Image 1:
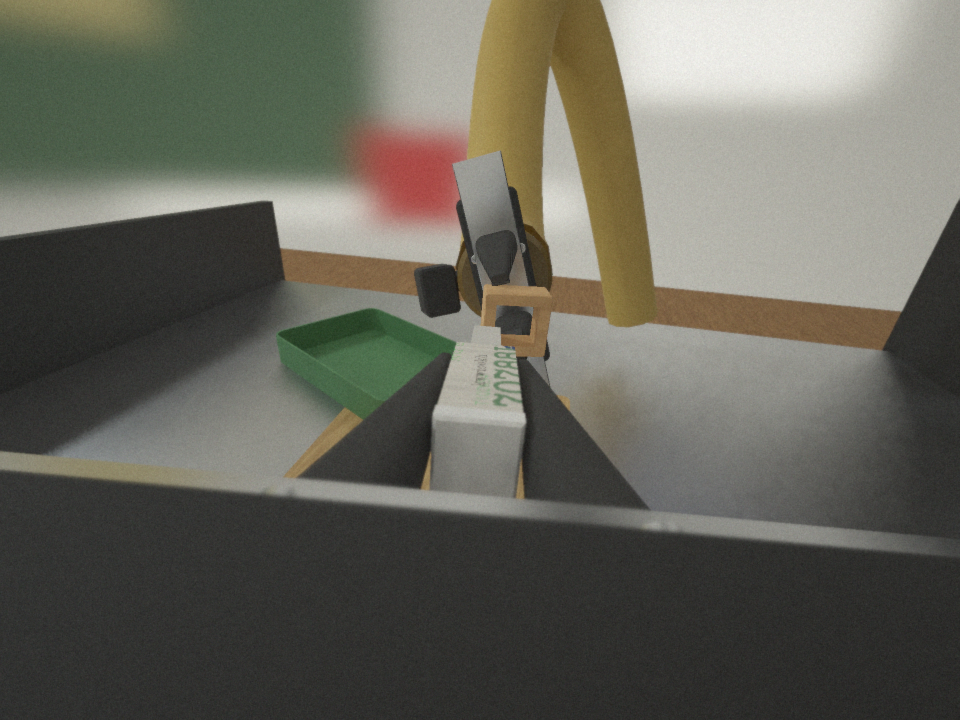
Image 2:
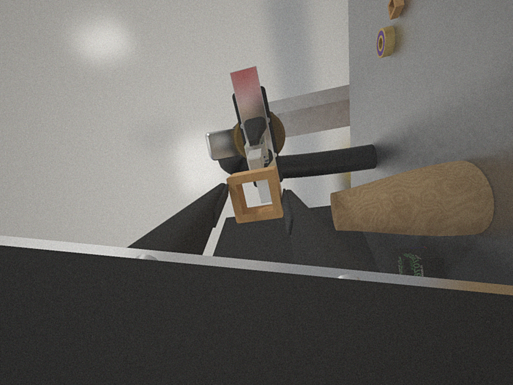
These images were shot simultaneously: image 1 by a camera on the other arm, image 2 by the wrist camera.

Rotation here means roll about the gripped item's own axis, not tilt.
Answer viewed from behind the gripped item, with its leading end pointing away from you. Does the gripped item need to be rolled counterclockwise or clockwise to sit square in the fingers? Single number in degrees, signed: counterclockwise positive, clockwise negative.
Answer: -18

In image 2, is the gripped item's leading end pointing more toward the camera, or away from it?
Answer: away

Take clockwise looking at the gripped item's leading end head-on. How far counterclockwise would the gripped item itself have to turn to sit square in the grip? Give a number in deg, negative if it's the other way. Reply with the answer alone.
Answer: 18
